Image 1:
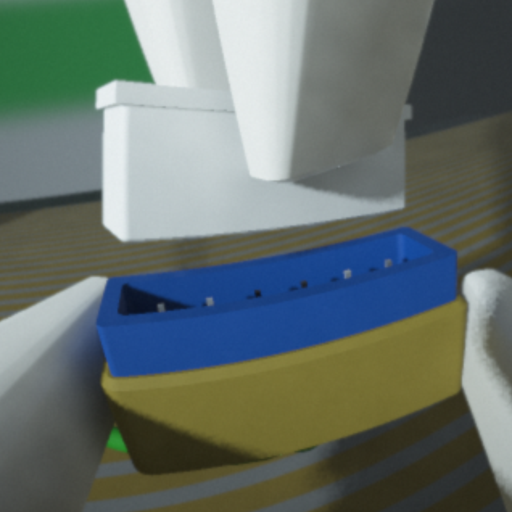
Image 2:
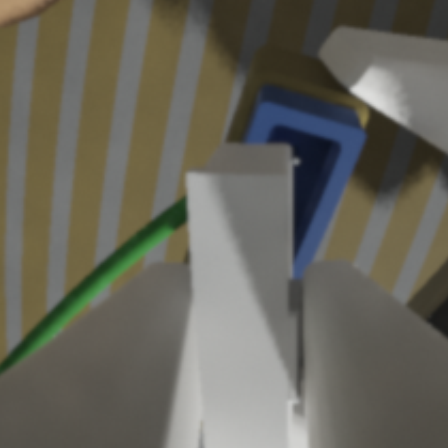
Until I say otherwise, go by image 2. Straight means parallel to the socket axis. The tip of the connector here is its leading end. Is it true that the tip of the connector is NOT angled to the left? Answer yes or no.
yes
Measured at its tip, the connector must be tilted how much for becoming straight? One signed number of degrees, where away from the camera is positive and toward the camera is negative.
-9.0°
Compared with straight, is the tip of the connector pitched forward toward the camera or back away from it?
The tip is pitched back away from the camera.
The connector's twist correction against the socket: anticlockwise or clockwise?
The twist correction is clockwise.
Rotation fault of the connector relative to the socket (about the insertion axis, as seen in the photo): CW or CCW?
CCW
